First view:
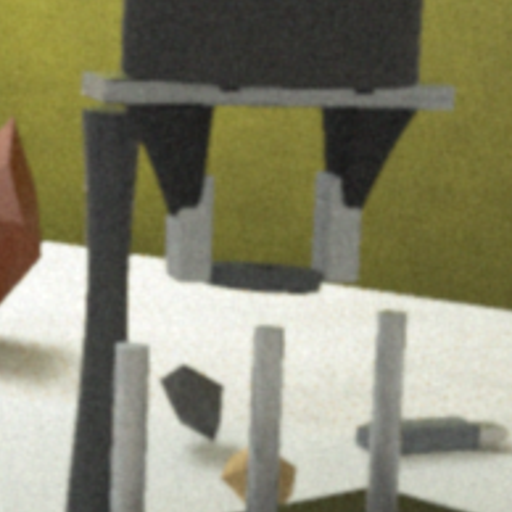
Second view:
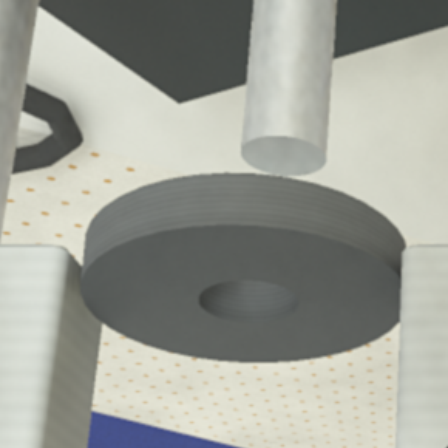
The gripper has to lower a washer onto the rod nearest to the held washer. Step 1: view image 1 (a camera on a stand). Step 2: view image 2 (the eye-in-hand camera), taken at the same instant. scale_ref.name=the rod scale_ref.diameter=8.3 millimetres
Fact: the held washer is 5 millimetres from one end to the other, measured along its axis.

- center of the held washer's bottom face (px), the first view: (261, 287)
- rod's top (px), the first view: (269, 327)
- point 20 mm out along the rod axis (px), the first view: (272, 250)
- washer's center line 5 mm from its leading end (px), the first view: (263, 268)
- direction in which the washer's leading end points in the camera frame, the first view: [-0.08, 0.99, 0.11]
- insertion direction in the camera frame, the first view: [-0.05, 0.98, 0.18]
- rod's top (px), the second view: (283, 156)
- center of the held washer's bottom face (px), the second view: (250, 253)
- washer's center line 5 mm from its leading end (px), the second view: (249, 300)
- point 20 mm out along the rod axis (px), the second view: (269, 347)
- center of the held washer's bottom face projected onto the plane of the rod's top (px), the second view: (258, 156)
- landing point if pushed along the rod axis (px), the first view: (260, 328)

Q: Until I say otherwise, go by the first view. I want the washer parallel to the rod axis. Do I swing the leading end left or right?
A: right

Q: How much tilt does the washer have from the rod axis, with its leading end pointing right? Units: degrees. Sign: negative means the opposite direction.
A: -2

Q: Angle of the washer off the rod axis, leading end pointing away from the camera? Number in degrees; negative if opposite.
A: -4

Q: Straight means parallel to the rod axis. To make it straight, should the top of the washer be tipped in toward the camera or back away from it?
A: It should be tipped 4 degrees in toward the camera.

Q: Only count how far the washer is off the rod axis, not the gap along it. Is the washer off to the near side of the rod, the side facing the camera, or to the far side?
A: near

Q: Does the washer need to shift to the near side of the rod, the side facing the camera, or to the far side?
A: far

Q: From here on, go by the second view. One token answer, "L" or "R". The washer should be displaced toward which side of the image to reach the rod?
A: R

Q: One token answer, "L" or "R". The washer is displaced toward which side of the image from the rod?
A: L

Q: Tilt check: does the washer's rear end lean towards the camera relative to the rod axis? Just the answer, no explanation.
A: yes
